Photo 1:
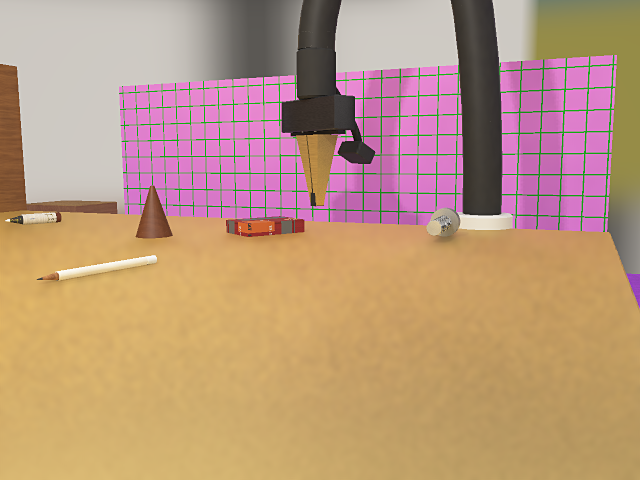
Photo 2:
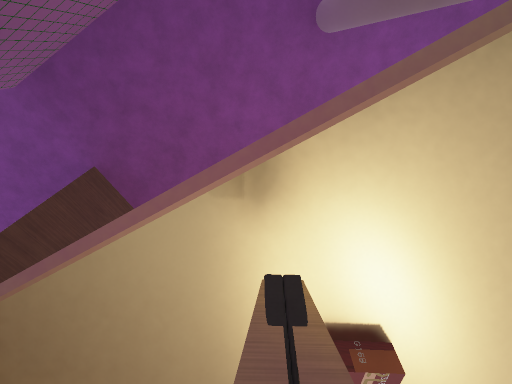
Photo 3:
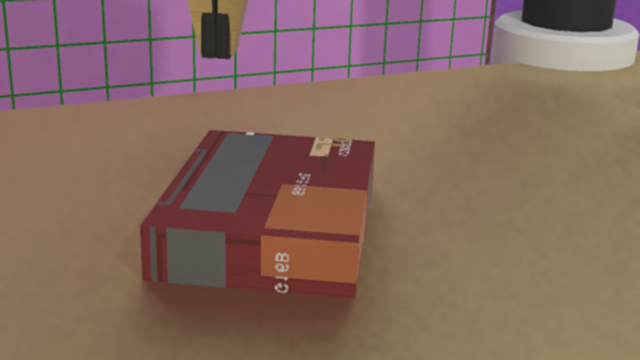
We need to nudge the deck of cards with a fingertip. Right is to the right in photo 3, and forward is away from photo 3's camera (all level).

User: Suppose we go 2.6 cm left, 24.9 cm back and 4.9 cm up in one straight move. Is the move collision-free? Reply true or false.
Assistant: true
